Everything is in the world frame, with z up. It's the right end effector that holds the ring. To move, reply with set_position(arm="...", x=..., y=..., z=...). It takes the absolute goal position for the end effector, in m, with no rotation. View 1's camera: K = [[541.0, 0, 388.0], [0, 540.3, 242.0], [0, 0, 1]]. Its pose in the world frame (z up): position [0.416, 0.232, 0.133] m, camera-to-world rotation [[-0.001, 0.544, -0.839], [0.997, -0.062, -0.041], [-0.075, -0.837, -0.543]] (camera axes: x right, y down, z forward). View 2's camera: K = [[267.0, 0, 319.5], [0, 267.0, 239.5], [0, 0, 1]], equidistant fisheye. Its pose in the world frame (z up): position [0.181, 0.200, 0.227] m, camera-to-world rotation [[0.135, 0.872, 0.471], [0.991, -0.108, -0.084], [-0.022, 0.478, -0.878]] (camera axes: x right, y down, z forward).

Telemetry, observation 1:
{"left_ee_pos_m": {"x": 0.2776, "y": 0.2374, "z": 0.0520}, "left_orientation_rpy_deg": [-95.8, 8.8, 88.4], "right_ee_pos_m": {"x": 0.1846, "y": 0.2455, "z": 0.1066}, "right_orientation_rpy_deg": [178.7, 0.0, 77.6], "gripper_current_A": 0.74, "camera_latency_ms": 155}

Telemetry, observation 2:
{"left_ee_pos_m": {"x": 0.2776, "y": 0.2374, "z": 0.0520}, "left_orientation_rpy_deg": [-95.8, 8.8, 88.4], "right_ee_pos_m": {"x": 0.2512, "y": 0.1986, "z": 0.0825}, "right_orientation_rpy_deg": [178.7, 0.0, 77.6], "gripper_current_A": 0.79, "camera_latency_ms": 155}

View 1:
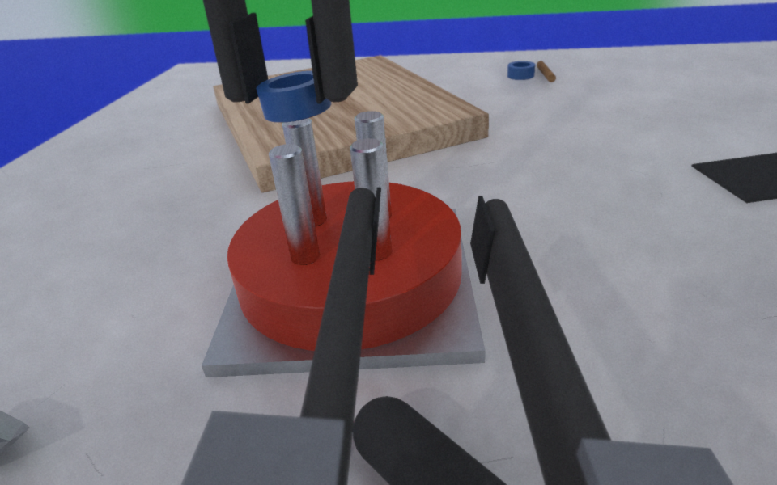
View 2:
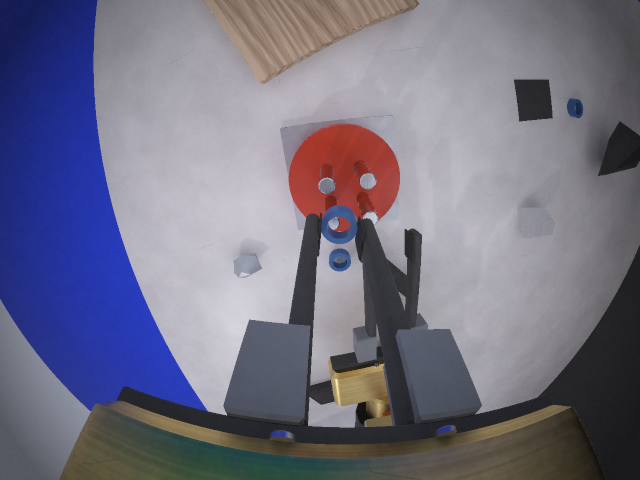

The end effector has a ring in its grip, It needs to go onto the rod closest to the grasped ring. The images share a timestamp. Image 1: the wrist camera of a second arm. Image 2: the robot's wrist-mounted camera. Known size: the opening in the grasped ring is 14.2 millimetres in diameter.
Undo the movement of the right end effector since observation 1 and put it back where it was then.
set_position(arm="right", x=0.1846, y=0.2455, z=0.1066)
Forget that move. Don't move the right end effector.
set_position(arm="right", x=0.2512, y=0.1986, z=0.0825)
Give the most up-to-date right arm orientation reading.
[178.7, 0.0, 77.6]
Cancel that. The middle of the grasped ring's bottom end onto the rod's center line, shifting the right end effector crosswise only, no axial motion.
set_position(arm="right", x=0.2569, y=0.1933, z=0.0825)
